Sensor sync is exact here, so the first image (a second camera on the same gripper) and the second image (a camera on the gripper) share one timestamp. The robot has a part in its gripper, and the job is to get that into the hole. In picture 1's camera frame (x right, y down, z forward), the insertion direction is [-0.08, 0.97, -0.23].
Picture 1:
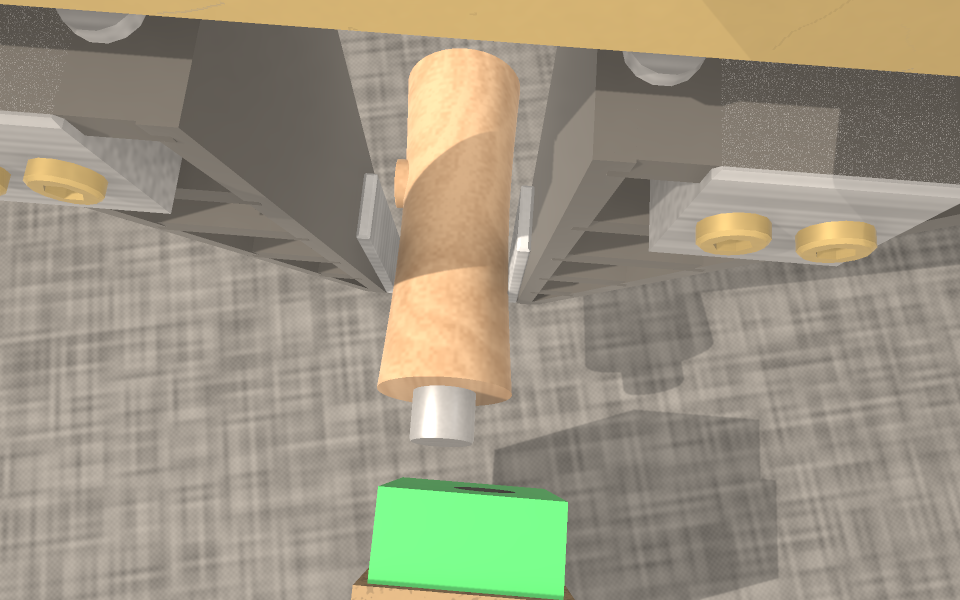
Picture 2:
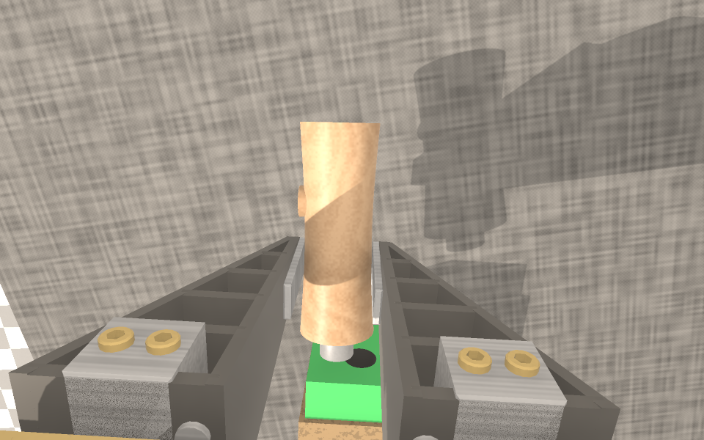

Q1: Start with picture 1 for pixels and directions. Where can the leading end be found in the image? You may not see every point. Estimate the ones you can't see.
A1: [441, 442]

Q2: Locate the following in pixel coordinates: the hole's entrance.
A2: [484, 489]

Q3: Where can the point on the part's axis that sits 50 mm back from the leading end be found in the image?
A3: [456, 208]

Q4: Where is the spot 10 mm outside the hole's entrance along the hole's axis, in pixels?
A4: [488, 439]

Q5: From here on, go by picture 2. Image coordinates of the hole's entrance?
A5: [360, 357]

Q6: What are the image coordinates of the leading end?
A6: [336, 353]

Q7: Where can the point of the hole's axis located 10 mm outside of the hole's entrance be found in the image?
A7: [361, 335]

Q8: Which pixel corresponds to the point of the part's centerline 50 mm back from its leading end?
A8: [338, 217]

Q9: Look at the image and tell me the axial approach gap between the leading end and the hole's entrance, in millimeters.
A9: 8 mm

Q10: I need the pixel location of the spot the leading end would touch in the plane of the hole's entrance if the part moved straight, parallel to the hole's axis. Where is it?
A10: [335, 373]

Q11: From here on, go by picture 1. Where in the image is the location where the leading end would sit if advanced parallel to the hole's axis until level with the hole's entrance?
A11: [437, 489]

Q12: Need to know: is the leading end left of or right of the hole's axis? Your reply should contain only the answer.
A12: left

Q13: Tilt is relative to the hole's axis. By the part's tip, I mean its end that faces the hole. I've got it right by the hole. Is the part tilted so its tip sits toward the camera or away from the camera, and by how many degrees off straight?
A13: Tip toward the camera, 7°

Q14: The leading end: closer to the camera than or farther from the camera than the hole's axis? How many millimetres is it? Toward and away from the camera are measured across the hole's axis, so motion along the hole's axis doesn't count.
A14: closer, 10 mm

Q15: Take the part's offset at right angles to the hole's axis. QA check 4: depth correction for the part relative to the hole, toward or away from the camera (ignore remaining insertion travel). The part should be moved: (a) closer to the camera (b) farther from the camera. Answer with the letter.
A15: b

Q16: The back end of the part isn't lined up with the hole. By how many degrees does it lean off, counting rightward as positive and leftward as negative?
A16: -2°

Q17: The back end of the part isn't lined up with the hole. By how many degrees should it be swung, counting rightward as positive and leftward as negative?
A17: +2°

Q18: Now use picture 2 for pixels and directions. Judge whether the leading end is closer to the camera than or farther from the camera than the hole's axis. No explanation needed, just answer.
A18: closer

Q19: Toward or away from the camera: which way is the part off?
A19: Toward the camera
